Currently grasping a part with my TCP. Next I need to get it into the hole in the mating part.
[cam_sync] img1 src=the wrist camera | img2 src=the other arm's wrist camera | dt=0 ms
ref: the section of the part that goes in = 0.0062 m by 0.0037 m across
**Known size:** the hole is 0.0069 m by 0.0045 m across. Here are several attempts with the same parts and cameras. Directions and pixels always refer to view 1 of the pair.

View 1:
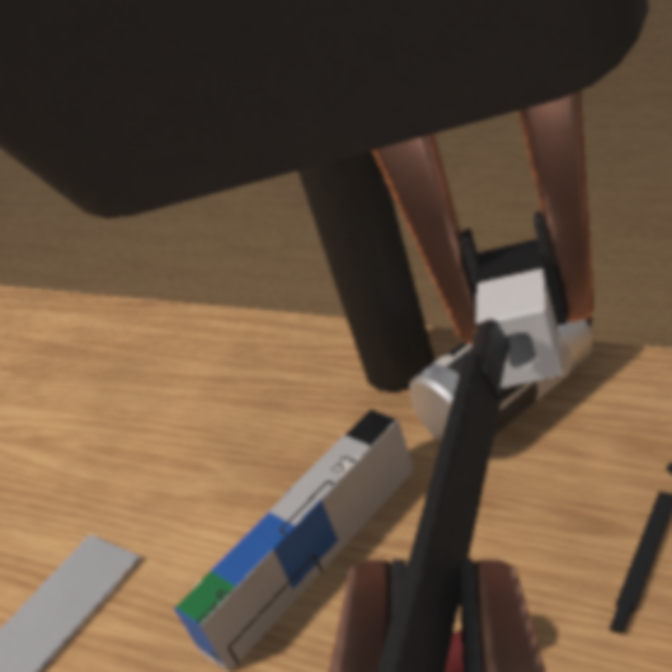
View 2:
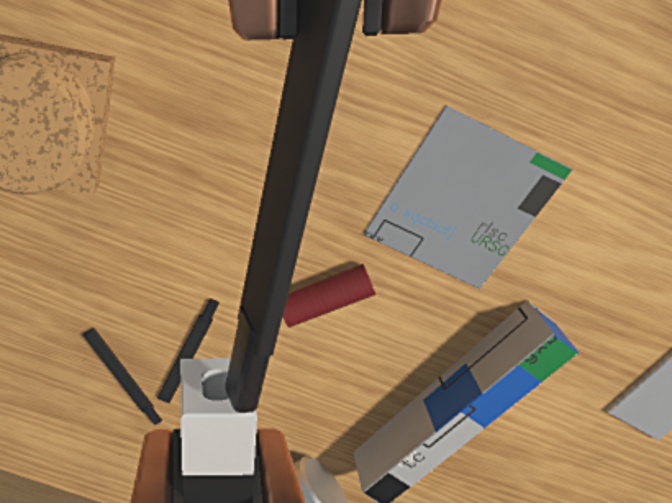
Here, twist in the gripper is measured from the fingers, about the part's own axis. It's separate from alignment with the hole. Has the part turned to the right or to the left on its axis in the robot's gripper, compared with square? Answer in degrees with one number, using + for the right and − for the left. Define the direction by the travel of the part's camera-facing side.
-29.8
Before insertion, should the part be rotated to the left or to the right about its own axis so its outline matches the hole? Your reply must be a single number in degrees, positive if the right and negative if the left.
12.7
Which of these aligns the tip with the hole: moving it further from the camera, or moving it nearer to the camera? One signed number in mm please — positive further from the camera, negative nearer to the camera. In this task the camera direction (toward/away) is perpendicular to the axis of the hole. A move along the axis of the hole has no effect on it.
4
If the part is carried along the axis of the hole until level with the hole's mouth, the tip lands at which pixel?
(493, 328)
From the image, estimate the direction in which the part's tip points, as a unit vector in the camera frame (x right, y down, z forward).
[0.23, -0.57, 0.79]
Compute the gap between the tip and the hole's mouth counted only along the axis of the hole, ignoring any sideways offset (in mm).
2 mm

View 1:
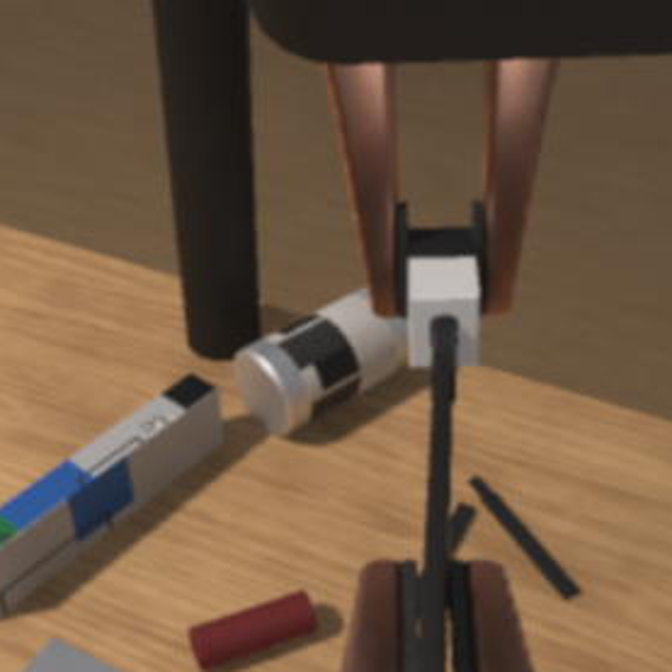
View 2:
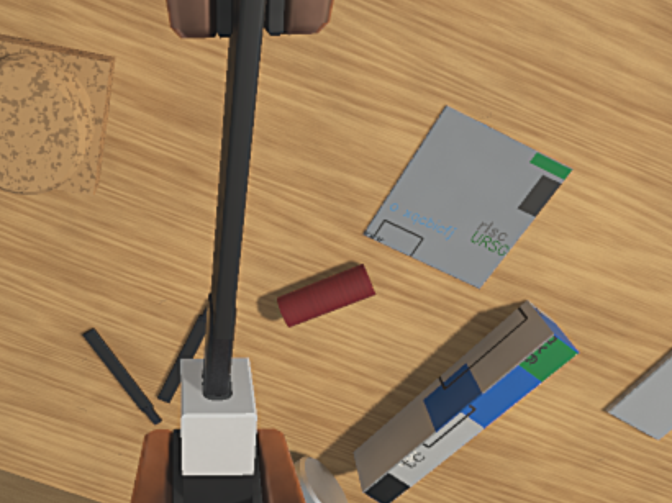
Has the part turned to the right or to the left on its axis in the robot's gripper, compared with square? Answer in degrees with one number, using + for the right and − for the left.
-2.7
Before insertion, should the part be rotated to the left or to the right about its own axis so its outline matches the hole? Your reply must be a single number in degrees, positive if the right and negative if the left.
1.6
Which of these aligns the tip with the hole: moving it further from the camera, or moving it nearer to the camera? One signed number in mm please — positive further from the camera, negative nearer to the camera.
0
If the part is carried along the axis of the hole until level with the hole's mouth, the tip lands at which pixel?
(445, 334)
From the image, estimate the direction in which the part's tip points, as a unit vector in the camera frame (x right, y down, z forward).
[0.08, -0.58, 0.81]
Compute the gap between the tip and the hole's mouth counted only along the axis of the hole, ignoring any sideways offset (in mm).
0 mm
